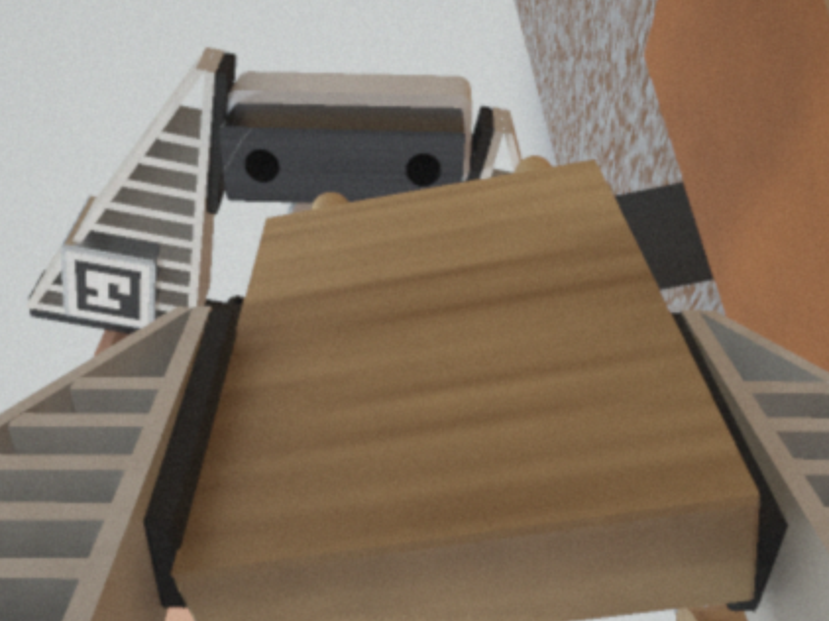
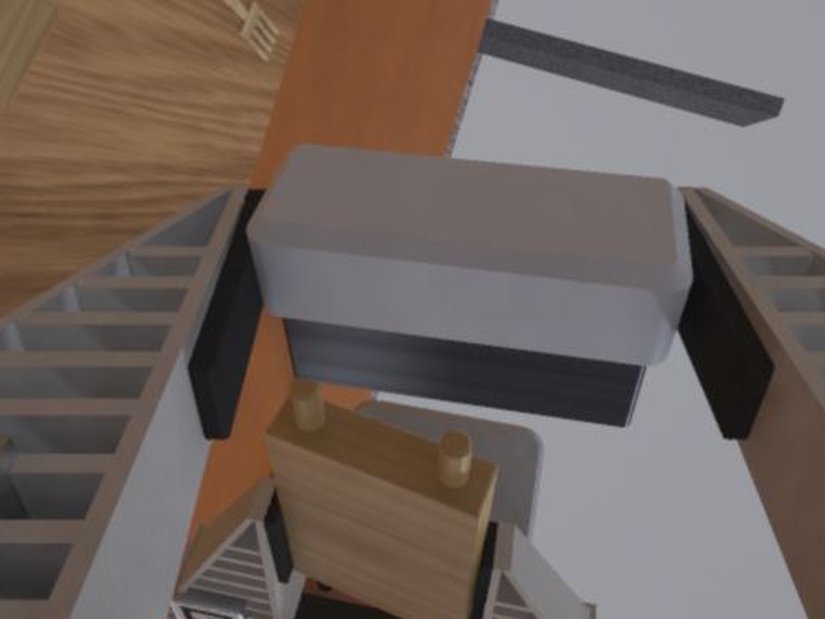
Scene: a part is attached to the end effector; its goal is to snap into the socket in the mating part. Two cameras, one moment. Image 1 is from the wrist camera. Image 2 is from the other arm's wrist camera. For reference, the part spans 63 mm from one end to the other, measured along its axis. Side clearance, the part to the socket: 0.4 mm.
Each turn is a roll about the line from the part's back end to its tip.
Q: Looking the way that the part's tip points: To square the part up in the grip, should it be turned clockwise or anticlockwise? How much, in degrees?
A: 11 degrees clockwise
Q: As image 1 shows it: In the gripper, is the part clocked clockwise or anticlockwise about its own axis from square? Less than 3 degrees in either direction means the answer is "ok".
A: Anticlockwise
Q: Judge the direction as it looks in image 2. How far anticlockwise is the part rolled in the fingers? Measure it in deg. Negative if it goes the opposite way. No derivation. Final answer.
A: -11
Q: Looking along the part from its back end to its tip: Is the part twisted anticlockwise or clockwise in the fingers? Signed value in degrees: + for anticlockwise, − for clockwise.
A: 11
